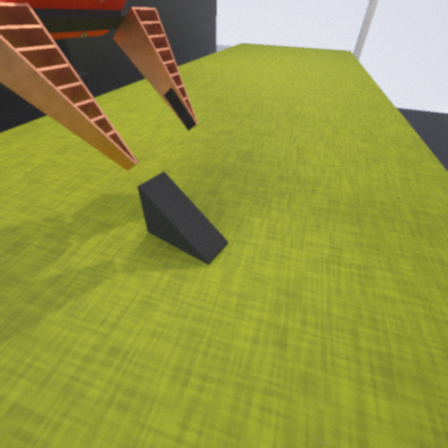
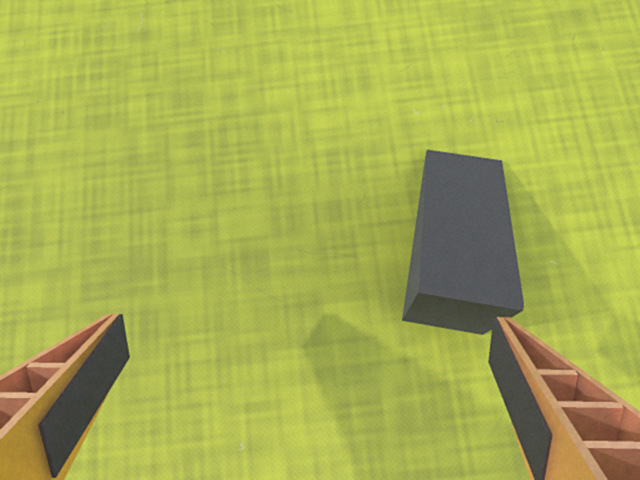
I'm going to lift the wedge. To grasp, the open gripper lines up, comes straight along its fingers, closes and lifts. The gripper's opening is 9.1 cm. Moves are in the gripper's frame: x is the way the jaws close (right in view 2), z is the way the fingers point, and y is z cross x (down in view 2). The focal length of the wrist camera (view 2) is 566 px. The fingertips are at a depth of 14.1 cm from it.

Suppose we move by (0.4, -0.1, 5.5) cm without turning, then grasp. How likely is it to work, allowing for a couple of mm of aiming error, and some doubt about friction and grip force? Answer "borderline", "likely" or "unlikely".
unlikely

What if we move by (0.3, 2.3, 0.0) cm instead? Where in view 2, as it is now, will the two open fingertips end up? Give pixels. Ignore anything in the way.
(149, 410) and (492, 415)

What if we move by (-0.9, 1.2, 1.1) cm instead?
(115, 348) and (442, 353)

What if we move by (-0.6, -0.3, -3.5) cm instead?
(32, 419) and (505, 427)

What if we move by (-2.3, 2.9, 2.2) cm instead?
(92, 375) and (386, 379)

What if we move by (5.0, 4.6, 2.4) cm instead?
(329, 420) and (621, 426)
